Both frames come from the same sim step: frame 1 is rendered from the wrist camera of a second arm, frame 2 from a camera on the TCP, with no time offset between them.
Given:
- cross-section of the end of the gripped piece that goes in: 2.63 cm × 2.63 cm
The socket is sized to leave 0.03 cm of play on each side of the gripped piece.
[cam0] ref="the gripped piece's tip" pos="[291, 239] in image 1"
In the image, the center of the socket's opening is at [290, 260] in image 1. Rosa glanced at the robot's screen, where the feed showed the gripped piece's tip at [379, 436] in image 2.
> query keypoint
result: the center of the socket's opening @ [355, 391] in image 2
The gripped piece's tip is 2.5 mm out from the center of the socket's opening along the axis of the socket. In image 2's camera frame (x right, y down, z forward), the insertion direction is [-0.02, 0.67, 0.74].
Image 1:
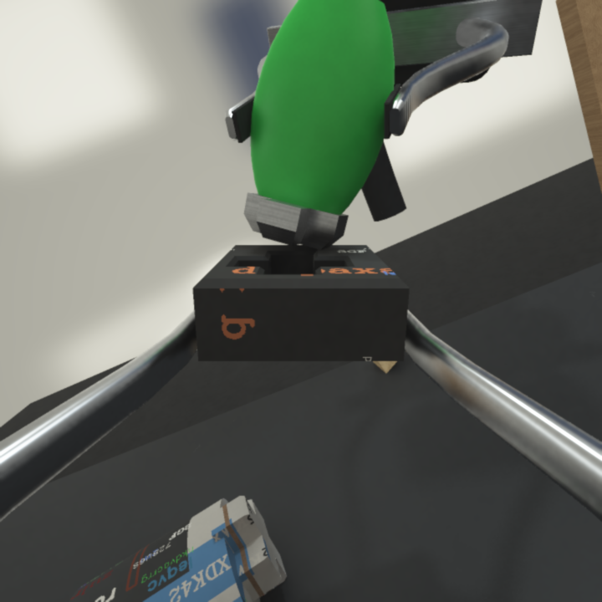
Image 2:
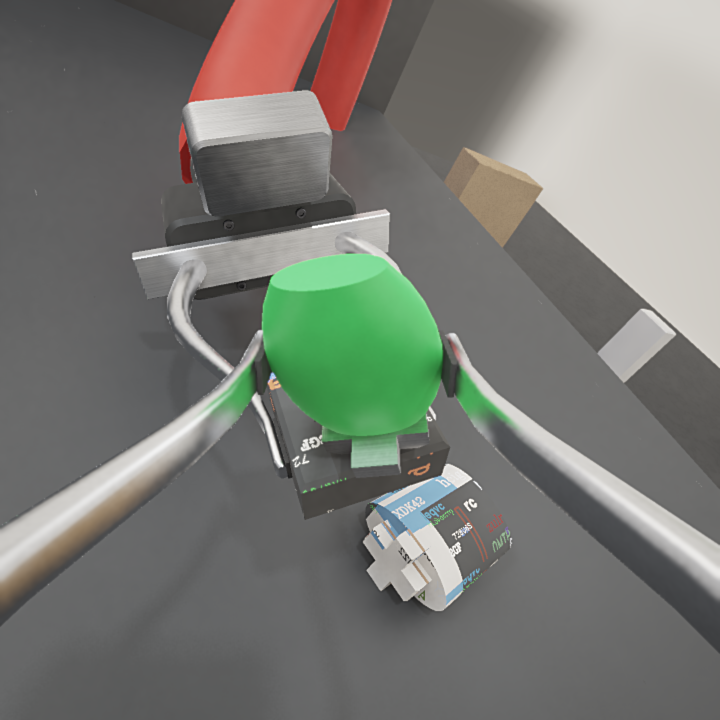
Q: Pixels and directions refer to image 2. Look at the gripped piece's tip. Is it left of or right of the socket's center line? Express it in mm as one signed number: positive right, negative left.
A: +7.5

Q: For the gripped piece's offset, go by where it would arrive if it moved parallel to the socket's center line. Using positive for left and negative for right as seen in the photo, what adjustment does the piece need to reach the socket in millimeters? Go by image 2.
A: +7.5 mm

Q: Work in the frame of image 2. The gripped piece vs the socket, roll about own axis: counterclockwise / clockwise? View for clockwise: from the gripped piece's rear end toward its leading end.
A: Clockwise

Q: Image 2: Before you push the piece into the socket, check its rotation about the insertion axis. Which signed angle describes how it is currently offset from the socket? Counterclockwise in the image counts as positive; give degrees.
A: -20°

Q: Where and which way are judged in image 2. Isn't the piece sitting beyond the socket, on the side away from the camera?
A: No

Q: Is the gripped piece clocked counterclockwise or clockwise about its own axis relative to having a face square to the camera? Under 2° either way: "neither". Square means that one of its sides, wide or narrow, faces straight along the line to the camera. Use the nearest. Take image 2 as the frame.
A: Clockwise

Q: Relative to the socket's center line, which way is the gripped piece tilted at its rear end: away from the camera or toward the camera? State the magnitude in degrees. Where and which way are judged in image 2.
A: 5° toward

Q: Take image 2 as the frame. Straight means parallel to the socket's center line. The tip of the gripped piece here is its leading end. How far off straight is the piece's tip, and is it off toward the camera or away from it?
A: 5°, away from the camera

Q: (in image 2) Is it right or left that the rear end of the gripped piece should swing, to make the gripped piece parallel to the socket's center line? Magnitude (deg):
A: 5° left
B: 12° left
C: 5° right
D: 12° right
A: D

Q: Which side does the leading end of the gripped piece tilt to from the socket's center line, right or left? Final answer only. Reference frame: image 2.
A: Right
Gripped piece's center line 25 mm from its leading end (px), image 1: [311, 146]
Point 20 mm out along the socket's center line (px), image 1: [290, 173]
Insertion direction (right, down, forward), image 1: [0.00, 0.96, 0.29]
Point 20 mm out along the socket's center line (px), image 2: [356, 343]
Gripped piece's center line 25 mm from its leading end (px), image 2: [362, 383]
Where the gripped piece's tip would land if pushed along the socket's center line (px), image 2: [379, 441]
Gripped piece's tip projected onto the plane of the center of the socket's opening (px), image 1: [291, 248]
